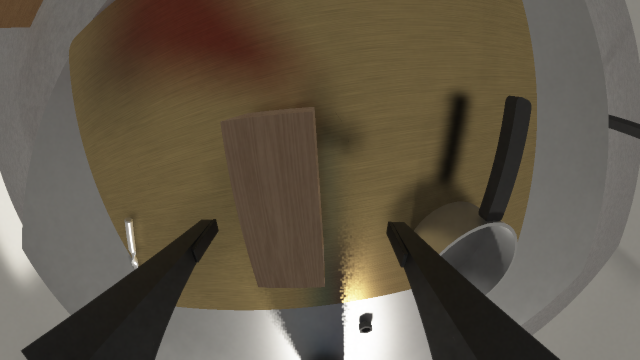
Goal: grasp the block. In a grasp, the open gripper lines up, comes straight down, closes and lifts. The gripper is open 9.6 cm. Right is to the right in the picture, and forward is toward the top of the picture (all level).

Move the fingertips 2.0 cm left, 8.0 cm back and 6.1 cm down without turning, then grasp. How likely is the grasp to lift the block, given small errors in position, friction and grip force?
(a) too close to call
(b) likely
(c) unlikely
b

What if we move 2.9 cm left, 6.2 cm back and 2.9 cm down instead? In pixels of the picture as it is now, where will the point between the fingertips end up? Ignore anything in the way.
(270, 272)

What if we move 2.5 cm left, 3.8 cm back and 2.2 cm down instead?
(269, 255)

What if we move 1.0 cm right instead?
(317, 228)

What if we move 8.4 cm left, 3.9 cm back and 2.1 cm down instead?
(197, 251)

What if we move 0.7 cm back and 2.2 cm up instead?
(297, 264)

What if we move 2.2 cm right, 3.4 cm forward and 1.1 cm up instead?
(345, 176)

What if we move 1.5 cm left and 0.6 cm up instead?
(270, 234)
